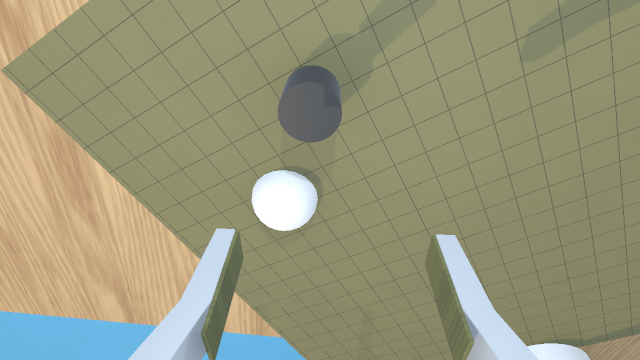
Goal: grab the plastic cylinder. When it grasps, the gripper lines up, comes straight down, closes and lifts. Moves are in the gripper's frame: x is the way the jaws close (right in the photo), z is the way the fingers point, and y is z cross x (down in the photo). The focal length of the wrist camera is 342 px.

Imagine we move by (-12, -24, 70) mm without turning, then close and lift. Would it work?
Yes.
